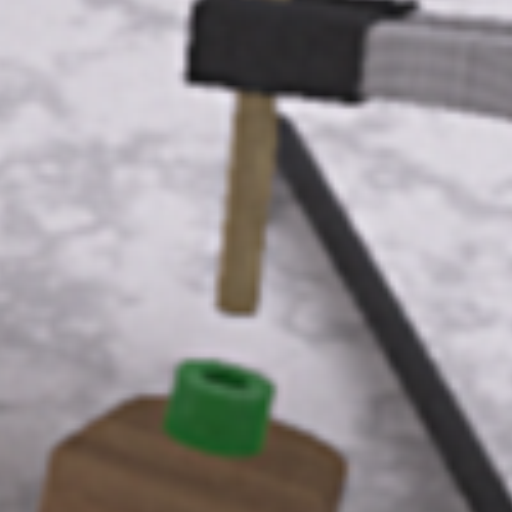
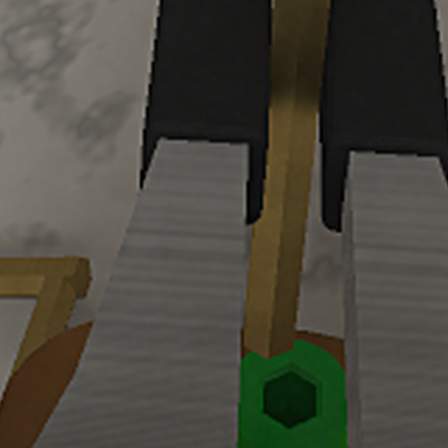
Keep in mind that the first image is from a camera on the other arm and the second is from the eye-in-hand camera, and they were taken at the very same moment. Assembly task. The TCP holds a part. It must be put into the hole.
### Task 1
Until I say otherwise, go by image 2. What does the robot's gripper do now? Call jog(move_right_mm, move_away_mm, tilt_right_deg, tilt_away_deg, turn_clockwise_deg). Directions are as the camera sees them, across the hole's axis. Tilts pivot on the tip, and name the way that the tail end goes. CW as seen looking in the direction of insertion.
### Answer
jog(2.5, 0.1, -2, -8, 2)
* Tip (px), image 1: (235, 313)
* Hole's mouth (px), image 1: (226, 377)
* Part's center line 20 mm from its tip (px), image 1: (252, 141)
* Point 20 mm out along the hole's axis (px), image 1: (264, 216)
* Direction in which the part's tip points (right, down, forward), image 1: [-0.06, 0.97, 0.24]
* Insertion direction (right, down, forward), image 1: [-0.18, 0.93, 0.32]
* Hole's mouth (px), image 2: (290, 396)
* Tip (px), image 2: (268, 337)
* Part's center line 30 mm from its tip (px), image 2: (293, 79)
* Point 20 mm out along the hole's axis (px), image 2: (299, 261)
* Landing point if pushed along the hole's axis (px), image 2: (264, 394)
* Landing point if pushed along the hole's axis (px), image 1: (219, 383)
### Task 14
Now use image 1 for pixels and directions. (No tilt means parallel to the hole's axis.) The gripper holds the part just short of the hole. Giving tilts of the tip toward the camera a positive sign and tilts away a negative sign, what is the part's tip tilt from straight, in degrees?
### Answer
+4.0°
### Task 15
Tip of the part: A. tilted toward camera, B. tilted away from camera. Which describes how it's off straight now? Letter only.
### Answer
A
